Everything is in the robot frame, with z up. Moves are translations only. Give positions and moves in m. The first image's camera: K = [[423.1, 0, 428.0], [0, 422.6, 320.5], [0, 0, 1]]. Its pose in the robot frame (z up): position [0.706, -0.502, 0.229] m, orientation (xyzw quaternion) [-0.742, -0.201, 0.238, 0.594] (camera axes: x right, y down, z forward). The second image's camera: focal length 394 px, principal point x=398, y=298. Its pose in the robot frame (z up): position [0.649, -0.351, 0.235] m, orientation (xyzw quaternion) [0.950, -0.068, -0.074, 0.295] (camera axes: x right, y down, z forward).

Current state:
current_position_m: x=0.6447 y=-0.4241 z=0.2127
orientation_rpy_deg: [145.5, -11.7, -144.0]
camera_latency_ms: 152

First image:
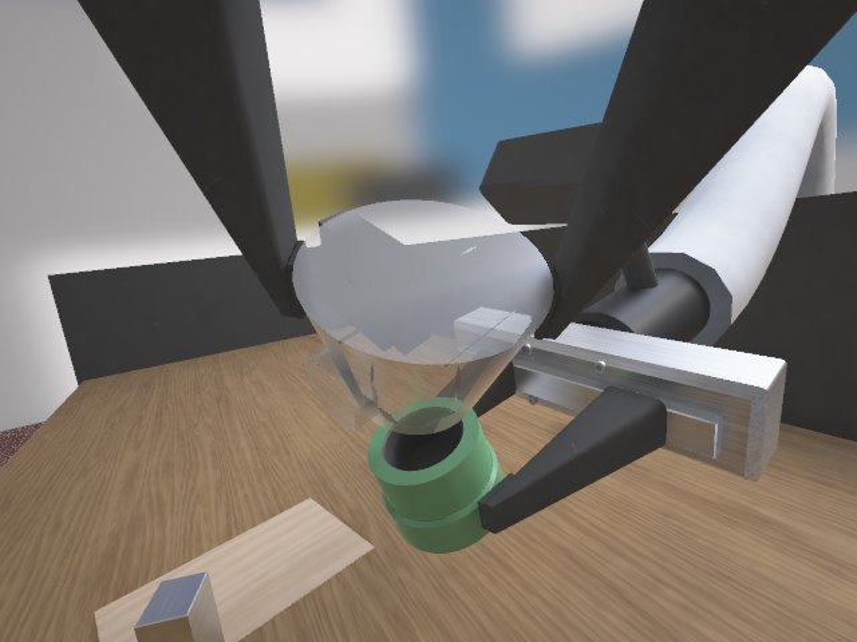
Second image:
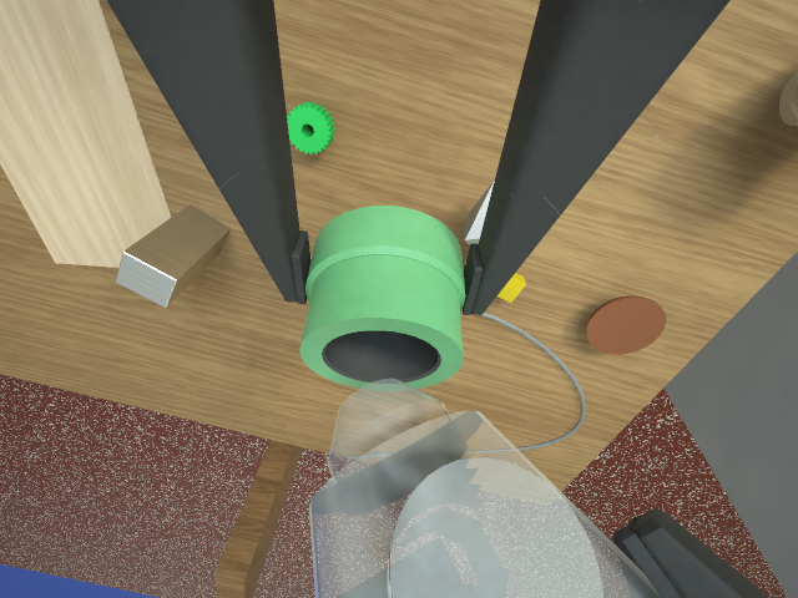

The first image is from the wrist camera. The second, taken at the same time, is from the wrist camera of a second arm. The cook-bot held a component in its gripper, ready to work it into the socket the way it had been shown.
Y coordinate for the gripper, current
-0.4241
